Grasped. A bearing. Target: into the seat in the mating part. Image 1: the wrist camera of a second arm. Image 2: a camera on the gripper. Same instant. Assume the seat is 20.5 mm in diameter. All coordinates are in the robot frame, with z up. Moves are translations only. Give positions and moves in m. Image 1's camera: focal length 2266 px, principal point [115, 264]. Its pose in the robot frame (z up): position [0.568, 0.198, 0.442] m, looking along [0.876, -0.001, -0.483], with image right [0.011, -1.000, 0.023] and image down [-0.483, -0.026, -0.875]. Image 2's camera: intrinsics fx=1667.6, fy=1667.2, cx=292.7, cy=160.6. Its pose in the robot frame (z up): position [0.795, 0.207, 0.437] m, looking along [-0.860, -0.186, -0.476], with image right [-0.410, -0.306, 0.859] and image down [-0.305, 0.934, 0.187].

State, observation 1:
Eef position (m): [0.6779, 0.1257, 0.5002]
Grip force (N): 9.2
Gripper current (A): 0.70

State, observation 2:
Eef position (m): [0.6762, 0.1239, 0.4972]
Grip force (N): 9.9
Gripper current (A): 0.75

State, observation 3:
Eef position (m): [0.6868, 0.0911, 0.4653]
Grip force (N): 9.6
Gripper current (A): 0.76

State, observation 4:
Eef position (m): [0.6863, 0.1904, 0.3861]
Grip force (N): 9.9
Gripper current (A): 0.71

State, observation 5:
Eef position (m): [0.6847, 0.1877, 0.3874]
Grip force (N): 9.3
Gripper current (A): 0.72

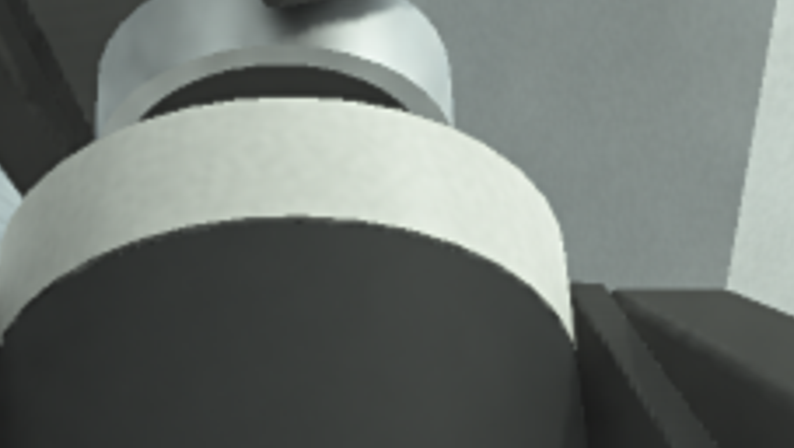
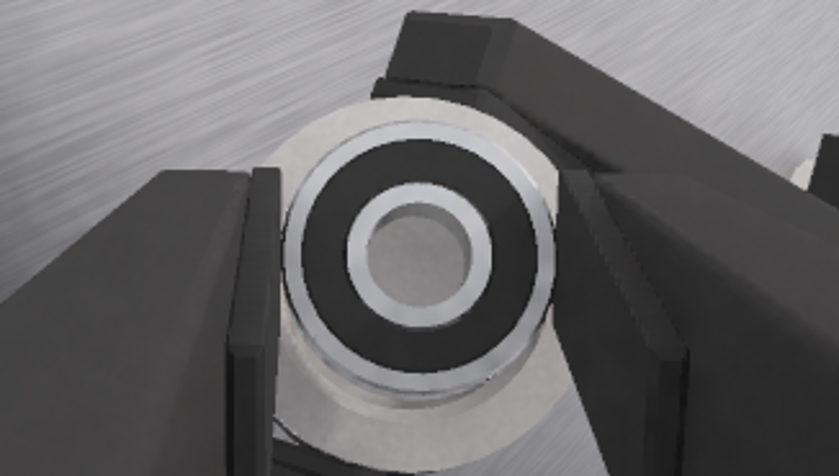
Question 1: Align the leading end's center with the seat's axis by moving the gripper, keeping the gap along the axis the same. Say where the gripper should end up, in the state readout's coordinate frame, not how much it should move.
[0.6847, 0.1877, 0.3874]
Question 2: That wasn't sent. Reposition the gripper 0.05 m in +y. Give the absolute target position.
[0.6847, 0.2377, 0.3874]
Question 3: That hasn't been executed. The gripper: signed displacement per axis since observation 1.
[0.0068, 0.0620, -0.1128]
